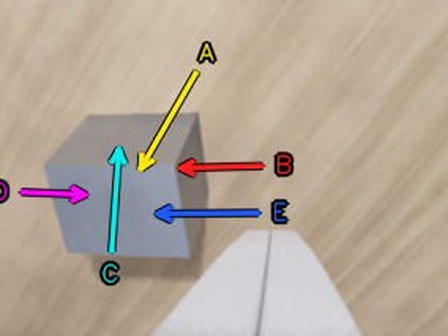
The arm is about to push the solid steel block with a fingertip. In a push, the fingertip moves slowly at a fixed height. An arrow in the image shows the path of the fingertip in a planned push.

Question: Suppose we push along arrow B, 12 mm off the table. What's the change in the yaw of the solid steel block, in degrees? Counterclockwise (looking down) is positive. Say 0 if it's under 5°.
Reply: 0
